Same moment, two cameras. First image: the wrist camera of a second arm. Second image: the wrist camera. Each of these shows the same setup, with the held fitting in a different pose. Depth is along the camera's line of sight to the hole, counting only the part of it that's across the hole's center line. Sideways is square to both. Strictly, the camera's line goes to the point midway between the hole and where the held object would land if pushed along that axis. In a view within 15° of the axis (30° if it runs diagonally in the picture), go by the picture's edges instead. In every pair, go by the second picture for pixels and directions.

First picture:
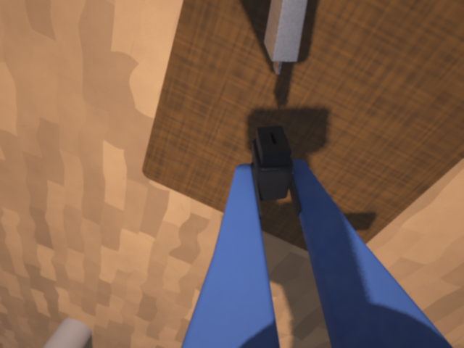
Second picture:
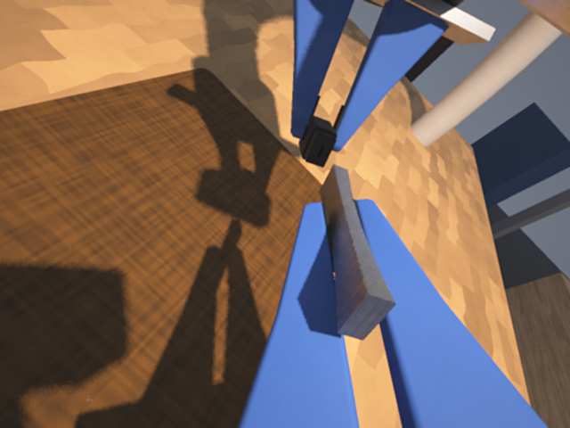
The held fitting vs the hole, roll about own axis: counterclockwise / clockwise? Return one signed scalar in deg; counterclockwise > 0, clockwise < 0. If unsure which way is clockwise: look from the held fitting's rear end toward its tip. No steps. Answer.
-1

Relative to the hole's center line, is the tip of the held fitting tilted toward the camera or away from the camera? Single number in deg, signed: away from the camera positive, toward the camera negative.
3
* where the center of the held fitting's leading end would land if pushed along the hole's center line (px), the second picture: [323, 152]

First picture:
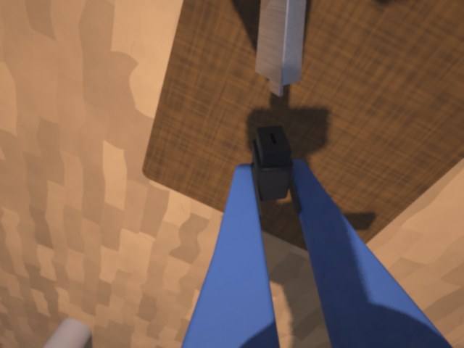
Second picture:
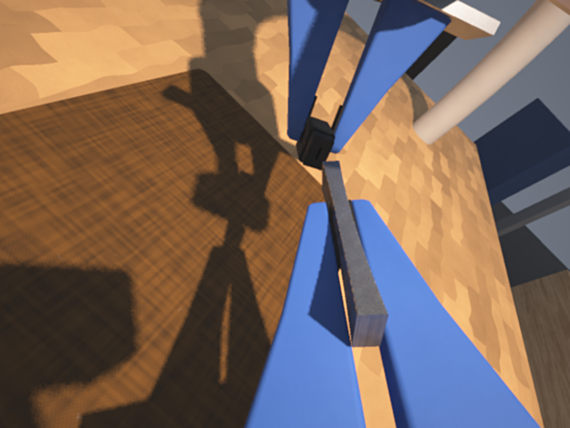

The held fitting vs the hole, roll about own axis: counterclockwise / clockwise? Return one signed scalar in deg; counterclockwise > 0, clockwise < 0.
23

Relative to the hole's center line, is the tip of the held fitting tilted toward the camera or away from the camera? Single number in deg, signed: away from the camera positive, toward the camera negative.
-4
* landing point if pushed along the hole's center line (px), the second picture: [322, 151]

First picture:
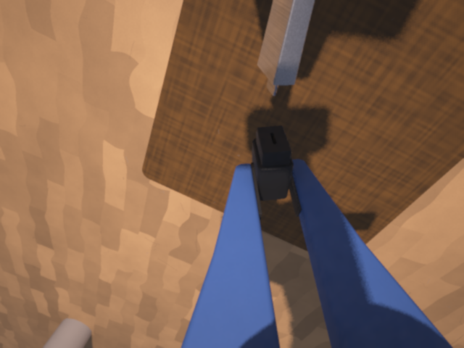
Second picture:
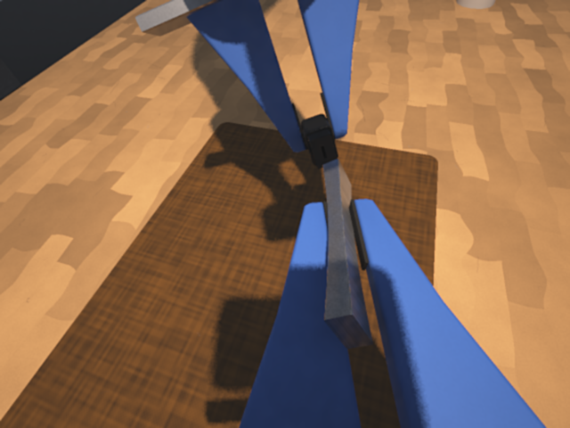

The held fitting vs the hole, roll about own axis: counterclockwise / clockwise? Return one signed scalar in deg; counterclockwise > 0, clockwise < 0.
10

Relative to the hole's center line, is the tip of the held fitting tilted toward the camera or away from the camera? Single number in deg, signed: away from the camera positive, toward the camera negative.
0
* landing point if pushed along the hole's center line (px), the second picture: [328, 149]
